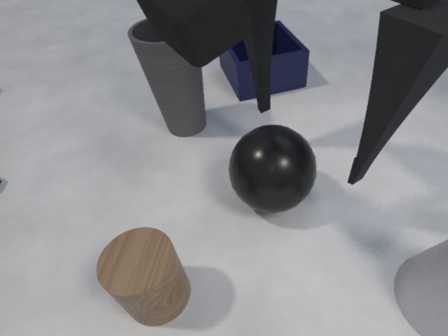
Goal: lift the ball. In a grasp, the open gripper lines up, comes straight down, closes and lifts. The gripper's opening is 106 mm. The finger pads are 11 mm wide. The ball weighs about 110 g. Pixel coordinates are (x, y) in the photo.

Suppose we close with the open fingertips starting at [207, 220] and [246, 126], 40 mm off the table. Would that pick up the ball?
No
